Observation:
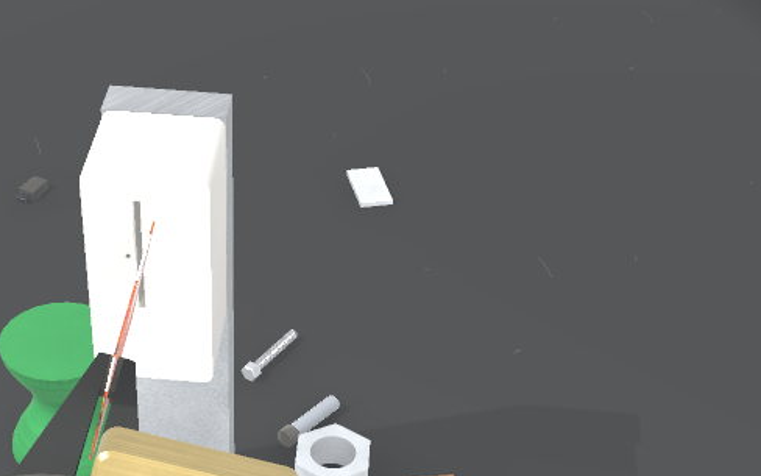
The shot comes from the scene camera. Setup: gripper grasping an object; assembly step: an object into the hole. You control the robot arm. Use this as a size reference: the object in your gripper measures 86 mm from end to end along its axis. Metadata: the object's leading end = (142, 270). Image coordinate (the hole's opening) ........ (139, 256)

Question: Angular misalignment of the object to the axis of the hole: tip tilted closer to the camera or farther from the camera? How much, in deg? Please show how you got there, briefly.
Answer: If it were straight, the object would be seen about 39° from end-on
It's seen about 39° from end-on
Its back end leans 39 - 39 = 0°
So: 0°

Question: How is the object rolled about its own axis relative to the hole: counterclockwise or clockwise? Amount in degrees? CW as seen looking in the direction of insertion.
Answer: 13° clockwise
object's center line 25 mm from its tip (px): (131, 308)
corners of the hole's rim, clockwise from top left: (133, 201), (139, 202), (145, 308), (139, 308)
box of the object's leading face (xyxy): [130, 222, 154, 316]
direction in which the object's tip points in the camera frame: [0.08, -0.64, 0.77]
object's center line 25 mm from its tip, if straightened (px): (131, 308)
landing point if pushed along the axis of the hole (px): (145, 259)
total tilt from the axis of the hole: 0°
